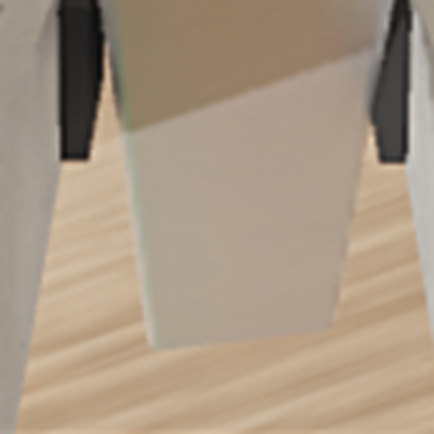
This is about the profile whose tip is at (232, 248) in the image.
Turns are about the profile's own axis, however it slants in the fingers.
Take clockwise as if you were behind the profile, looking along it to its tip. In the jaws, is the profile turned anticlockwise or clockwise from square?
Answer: Anticlockwise
